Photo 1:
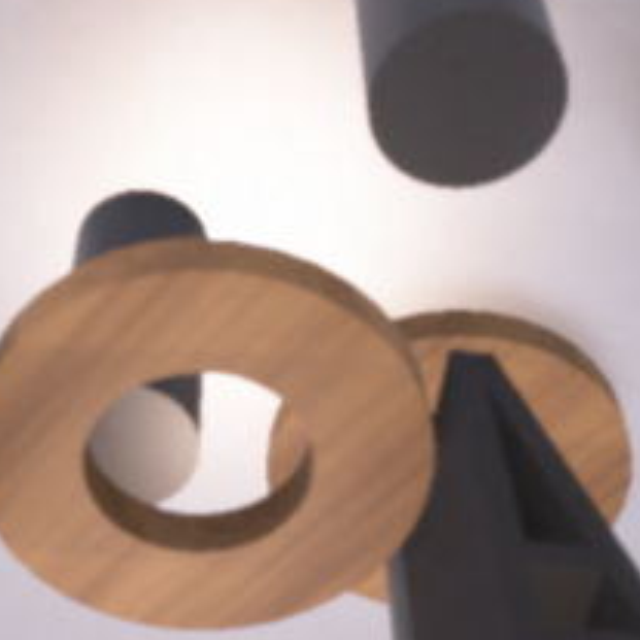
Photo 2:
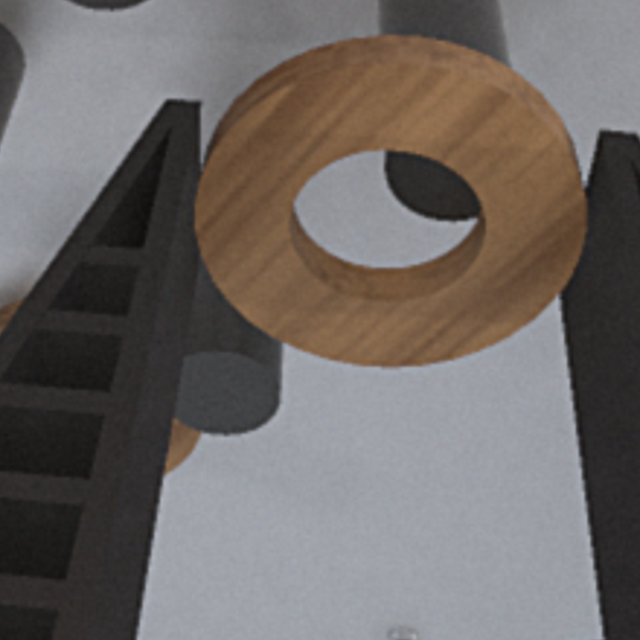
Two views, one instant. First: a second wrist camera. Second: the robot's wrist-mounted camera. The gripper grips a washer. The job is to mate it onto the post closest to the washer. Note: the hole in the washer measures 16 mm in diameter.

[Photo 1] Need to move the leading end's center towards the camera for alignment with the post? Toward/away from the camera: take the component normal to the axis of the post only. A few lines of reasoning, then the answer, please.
Photo 1: leading end at [197, 428], post at [119, 448]
Photo 2: leading end at [387, 196], post at [455, 166]
Let g be the gap along the axis, d the offset away from photo 1's camera, and s the offset to the right in photo 1
s ≈ 5.5 mm
In photo 1 it looks -2.1 mm out along the axis: 0.62 g + 0.79 d - 0.03 s = -2.1
In photo 2 it looks 1.8 mm out along the axis: 0.6 g - 0.79 d - 0.16 s = 1.8
Solving: g = 0.6 mm, d = -2.9 mm
So: No
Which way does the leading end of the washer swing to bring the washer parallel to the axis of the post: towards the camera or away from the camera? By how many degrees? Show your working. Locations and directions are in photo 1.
Leading end at [197, 428]
10 mm back along its center line: [196, 519]
If it were straight, that would be at [192, 518]
The difference has a component of 0.0 px away from the camera
At about 11.43 px/mm, that's 0.0 / 11.43 = 0.0 mm
Its tail end leans asin(0.0 / 10) = 0° that way
So: 0 deg
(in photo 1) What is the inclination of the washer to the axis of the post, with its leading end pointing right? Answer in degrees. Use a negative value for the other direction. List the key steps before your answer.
Leading end at [197, 428]
10 mm back along its center line: [196, 519]
If it were straight, that would be at [192, 518]
The difference has a component of 4.5 px right
At about 15.16 px/mm, that's 4.5 / 15.16 = 0.3 mm
Its tail end leans asin(0.3 / 10) = 2° that way, so its leading end points left
So: -2
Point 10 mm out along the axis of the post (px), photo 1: [108, 538]
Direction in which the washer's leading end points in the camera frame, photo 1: [0.11, -0.63, 0.77]
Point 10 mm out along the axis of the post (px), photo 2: [464, 243]
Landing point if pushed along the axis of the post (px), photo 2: [386, 191]
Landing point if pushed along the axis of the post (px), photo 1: [197, 422]
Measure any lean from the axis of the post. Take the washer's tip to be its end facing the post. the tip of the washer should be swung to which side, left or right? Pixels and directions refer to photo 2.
left
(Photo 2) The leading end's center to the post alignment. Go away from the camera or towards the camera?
Towards
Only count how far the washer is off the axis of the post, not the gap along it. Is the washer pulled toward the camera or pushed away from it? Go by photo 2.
pushed
